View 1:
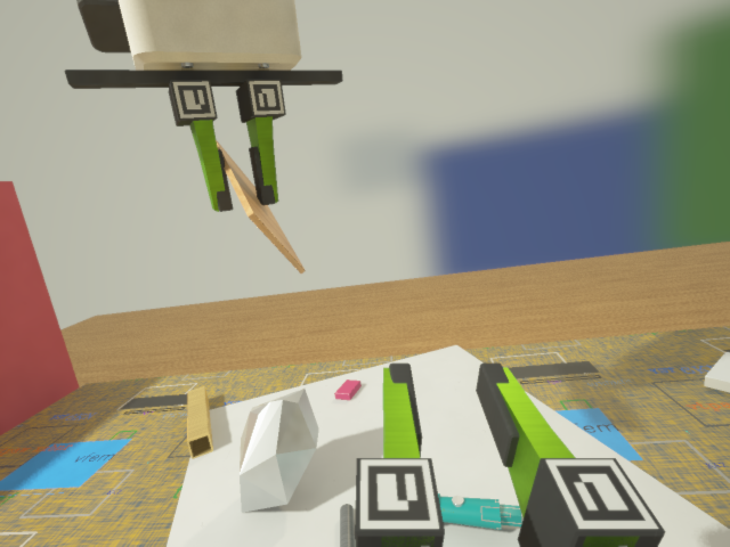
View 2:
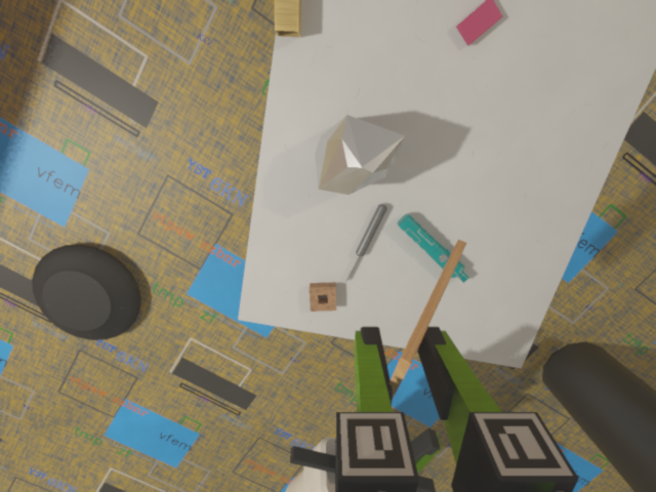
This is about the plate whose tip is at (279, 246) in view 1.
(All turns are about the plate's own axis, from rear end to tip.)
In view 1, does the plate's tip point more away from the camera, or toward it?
Toward
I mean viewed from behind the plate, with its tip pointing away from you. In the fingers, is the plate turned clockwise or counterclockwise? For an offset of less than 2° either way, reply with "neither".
Clockwise
